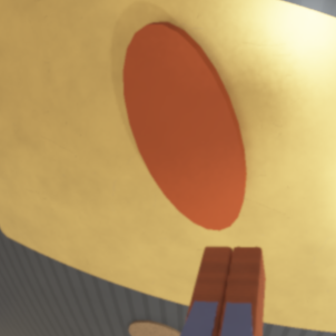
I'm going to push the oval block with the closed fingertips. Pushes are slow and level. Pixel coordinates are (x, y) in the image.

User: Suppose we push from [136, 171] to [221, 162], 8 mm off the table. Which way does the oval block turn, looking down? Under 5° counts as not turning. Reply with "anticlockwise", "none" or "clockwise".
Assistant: anticlockwise
